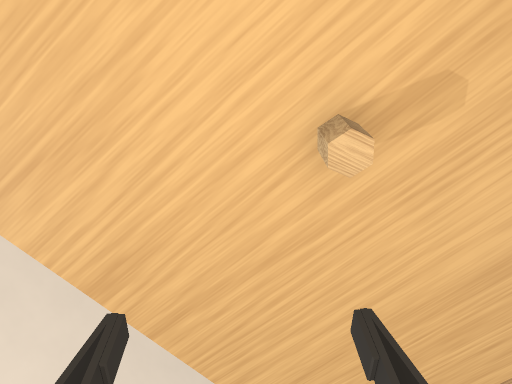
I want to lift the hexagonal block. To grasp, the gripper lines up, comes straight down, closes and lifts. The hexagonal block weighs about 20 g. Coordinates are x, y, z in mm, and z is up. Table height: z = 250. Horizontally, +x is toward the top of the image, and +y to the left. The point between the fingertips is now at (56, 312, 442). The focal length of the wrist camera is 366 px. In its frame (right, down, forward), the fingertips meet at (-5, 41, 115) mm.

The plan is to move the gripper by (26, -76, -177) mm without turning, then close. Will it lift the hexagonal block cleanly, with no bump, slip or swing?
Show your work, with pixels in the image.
Open fingertips: (296, 105) and (392, 106)
Their height above the table: 15 mm
Way in: clear.
Between the pads: nothing. They close 5 mm to the side of it.
Answer: No.

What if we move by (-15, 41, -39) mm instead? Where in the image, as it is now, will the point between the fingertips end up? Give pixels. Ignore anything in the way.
(145, 280)

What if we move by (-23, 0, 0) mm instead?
(242, 371)

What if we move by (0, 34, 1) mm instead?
(129, 326)
